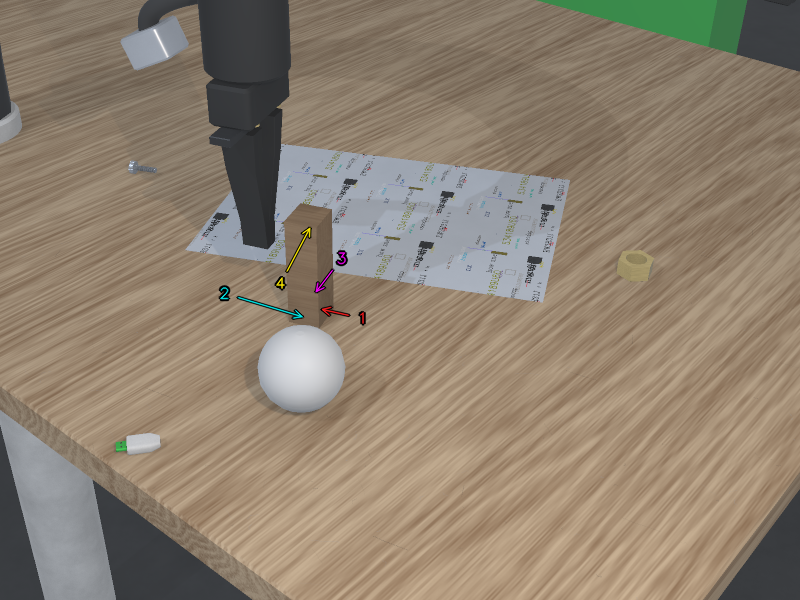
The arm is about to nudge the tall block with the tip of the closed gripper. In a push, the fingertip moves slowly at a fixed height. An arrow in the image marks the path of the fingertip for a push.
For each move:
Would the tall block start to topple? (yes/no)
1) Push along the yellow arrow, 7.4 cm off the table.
yes
